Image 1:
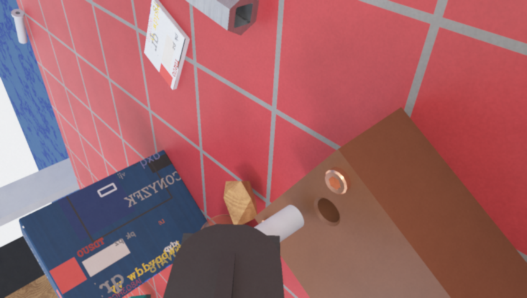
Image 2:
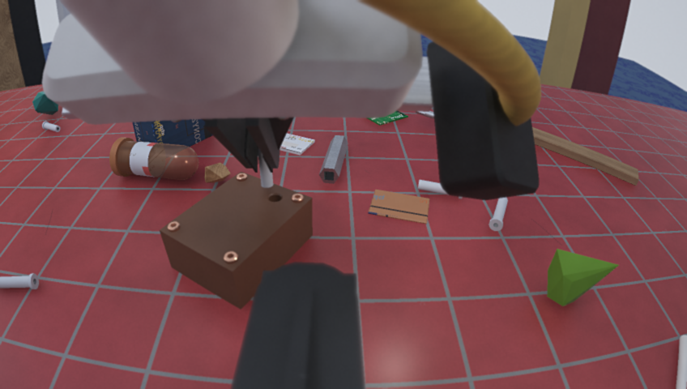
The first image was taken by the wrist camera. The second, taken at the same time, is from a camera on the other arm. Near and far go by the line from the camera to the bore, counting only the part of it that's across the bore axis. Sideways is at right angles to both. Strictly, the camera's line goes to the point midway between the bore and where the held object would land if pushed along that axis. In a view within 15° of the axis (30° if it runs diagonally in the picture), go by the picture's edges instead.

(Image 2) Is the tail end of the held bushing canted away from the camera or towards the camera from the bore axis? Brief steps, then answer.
If it were straight, the held bushing would be seen about 57° from end-on
It's seen about 61° from end-on
Its tail end leans 61 - 57 = 4° away from the camera, so its tip points towards the camera
Final answer: Away

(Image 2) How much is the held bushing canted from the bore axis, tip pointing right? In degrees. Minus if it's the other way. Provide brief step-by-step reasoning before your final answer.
Tip at [267, 184]
10 mm back along its center line: [265, 168]
If it were straight, that would be at [266, 168]
The difference has a component of 0.3 px left
At about 1.91 px/mm, that's 0.3 / 1.91 = 0.2 mm
Its tail end leans asin(0.2 / 10) = 1° that way, so its tip points right
Final answer: 1

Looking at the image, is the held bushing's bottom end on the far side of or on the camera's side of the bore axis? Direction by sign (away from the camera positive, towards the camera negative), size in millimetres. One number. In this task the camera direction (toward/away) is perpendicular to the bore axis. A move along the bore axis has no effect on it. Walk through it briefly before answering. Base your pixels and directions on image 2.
Image 2: tip at [267, 184], bore at [275, 197]
Image 1: tip at [295, 216], bore at [326, 211]
Let g be the gap along the axis, d the offset away from image 2's camera, and s the offset to the right in image 2
s ≈ -3.6 mm
In image 2 it looks 7.1 mm out along the axis: 0.82 g + 0.58 d + 0.01 s = 7.1
In image 1 it looks -4.1 mm across the axis (down is positive): -0.81 d - 0.59 s = -4.1
Solving: g = 3.3 mm, d = 7.7 mm
Final answer: 7.7
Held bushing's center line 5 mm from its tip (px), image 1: [280, 225]
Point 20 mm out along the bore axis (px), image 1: [268, 257]
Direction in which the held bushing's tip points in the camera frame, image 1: [0.77, -0.40, 0.50]
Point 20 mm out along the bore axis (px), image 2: [272, 164]
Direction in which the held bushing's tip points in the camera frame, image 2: [0.00, 0.85, 0.52]
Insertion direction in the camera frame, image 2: [-0.03, 0.82, 0.58]
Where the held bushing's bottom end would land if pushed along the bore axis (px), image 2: [267, 189]
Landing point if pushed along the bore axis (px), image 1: [303, 209]
